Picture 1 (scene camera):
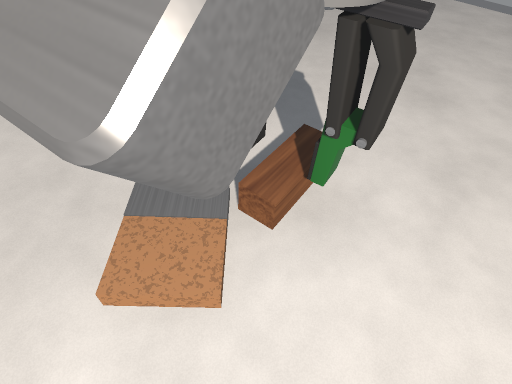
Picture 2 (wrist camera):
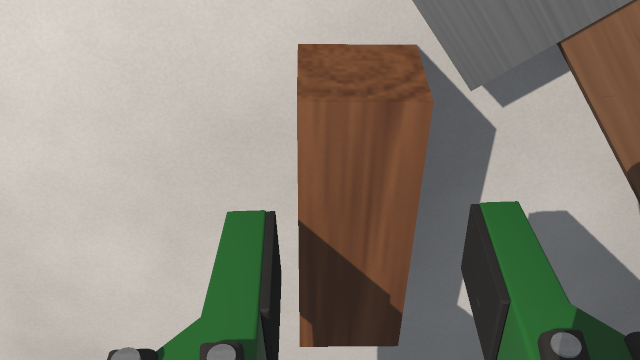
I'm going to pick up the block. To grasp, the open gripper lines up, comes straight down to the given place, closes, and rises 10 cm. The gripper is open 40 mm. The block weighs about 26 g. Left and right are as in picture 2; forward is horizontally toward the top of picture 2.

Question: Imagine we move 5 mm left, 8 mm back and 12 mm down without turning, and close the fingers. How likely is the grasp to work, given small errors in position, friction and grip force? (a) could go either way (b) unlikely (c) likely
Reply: c
